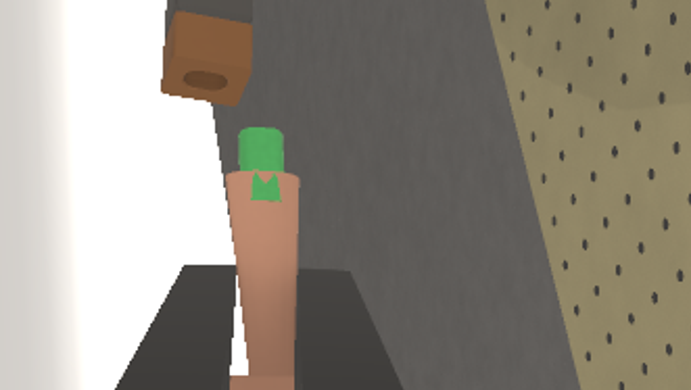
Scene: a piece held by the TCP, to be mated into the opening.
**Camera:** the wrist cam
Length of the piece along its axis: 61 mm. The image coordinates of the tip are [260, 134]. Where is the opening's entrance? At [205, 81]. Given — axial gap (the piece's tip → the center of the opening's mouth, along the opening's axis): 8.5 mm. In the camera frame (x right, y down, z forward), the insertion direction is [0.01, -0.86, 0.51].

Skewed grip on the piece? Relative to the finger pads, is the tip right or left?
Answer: Left
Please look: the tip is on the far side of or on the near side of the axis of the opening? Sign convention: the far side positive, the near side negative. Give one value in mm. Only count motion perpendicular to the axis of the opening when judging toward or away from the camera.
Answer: -3.5
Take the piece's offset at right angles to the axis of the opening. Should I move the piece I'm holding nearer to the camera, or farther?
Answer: I should move it farther.
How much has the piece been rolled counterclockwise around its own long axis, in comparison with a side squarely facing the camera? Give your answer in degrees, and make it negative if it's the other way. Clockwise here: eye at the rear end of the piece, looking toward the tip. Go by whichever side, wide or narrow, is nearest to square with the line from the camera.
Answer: -12
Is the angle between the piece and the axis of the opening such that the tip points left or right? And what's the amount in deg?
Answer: Left, 3°
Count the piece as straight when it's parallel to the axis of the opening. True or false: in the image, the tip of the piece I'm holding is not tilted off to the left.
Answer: False
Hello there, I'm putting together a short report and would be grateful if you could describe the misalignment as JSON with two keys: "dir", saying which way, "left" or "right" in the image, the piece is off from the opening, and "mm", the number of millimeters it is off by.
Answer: {"dir": "right", "mm": 5.4}
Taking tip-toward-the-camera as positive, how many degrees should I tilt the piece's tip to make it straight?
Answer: -6 degrees
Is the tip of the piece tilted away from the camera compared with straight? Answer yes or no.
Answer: no
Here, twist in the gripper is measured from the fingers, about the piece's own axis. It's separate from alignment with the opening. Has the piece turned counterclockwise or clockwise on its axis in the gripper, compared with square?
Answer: Clockwise
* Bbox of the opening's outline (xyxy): [183, 71, 227, 91]
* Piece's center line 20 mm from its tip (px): [269, 334]
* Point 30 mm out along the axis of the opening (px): [194, 355]
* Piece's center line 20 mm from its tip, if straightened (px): [257, 324]
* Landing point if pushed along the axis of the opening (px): [261, 61]
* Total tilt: 7°
